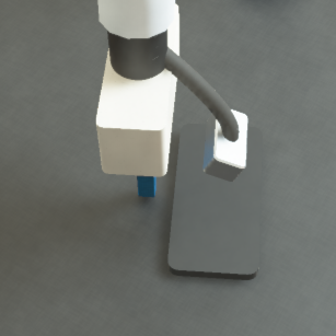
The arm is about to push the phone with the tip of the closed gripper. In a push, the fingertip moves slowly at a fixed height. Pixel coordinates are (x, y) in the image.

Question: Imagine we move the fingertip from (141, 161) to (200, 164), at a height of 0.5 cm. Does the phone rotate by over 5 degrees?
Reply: Yes
